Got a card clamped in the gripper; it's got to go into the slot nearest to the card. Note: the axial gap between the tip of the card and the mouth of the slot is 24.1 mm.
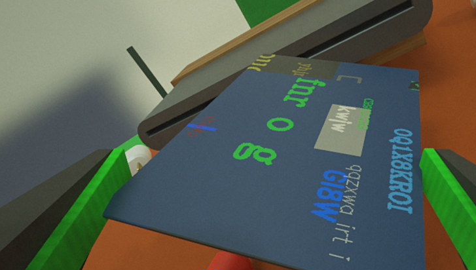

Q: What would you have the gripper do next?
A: Swing the card's back end 10.8° right, pivoting on its tip. Twist it 29.1° counterclockwise, as seen from its back end. Move the card 2.6 mm right and 1.4 mm towards the camera. Then slide it straight in.
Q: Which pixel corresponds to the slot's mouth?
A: [341, 38]
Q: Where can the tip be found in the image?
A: [336, 62]
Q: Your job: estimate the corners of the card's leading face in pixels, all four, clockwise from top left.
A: [266, 53], [414, 69], [413, 72], [266, 56]
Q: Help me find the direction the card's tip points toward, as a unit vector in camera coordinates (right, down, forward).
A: [0.32, -0.56, 0.76]
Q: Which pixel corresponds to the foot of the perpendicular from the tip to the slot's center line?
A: [343, 57]
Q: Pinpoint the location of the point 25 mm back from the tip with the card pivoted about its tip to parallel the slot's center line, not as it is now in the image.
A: [337, 91]
